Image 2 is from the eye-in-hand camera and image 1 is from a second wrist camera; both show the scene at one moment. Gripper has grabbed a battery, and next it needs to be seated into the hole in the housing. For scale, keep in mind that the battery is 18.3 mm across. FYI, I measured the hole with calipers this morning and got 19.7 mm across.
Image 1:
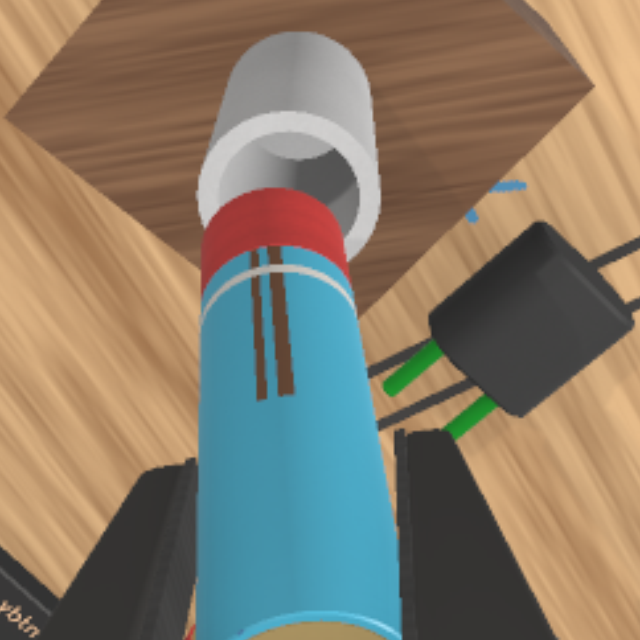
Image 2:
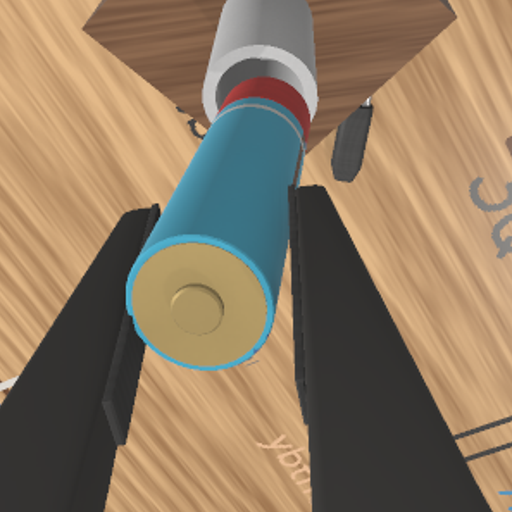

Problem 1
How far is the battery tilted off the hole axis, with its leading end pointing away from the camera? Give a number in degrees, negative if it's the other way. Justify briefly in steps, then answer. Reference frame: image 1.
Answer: If it were straight, the battery would be seen about 25° from end-on
It's seen about 33° from end-on
Its rear end leans 33 - 25 = 8° farther from the camera, so its leading end points closer to the camera
So: -8
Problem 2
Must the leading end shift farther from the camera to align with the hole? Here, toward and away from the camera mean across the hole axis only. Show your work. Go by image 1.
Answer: Image 1: leading end at (272, 247), hole at (289, 198)
Image 2: leading end at (265, 119), hole at (259, 98)
Let g be the gap along the axis, d the offset away from image 1's camera, and s the offset to the right in image 1
s ≈ -1.5 mm
In image 1 it looks 6.4 mm out along the axis: 0.38 g + 0.92 d + 0.01 s = 6.4
In image 2 it looks 4.2 mm out along the axis: 0.46 g - 0.89 d - 0.04 s = 4.2
Solving: g = 12.5 mm, d = 1.8 mm
So: no
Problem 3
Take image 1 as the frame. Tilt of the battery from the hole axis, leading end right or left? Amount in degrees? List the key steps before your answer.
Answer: Leading end at (272, 247)
50 mm back along its center line: (297, 547)
If it were straight, that would be at (244, 483)
The difference has a component of 60.6 px right
At about 11.12 px/mm, that's 60.6 / 11.12 = 5.4 mm
Its rear end leans asin(5.4 / 50) = 6° that way, so its leading end points left
So: left, 6 degrees
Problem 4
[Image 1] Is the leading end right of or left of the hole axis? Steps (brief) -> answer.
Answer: Leading end at (272, 247), hole at (289, 198)
Gap along the axis ≈ 12.5 mm
Pushed straight in, it lands at (277, 209)
Its miss has a component of 10.8 px left
Scale that way ≈ 7.2 px/mm
Offset = 10.8 / 7.2 = 1.5 mm
So: left
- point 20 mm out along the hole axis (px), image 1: (283, 260)
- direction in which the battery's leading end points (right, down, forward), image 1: [-0.10, -0.50, 0.86]
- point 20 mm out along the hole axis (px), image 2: (255, 145)
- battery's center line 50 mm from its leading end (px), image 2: (221, 242)
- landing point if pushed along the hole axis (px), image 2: (267, 91)
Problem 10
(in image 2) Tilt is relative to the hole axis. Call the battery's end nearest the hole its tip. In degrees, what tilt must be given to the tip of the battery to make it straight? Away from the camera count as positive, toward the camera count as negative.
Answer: -8°
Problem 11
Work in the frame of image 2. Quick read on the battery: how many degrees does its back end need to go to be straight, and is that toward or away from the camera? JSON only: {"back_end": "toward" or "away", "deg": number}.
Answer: {"back_end": "away", "deg": 8}
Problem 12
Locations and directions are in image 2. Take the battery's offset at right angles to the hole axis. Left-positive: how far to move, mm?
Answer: 1.6 mm
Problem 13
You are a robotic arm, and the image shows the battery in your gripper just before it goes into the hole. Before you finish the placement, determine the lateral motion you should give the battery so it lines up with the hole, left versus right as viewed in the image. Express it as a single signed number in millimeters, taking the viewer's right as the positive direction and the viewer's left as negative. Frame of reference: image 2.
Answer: -1.6 mm
